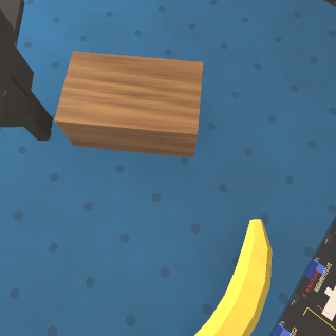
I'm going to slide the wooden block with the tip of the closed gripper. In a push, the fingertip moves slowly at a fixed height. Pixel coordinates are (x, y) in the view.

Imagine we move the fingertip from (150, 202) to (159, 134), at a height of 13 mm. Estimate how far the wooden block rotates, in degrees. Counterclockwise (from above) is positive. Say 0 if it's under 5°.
17

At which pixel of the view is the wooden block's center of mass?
(135, 106)

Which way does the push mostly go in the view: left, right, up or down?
up
